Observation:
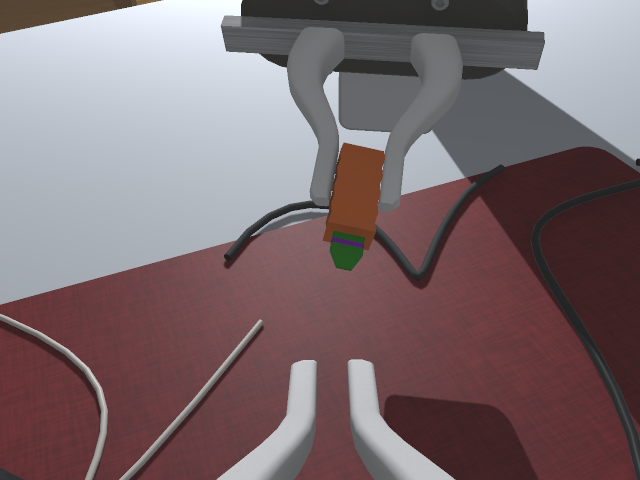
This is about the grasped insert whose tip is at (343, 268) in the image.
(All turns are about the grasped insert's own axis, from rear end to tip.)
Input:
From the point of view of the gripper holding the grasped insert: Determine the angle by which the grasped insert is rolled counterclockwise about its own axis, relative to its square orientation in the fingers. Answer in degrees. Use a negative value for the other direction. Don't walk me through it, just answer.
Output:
11.9

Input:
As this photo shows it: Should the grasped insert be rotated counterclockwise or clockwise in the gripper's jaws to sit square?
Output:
Counterclockwise

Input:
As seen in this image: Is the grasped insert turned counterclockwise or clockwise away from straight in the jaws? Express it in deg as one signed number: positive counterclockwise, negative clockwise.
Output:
-11.9
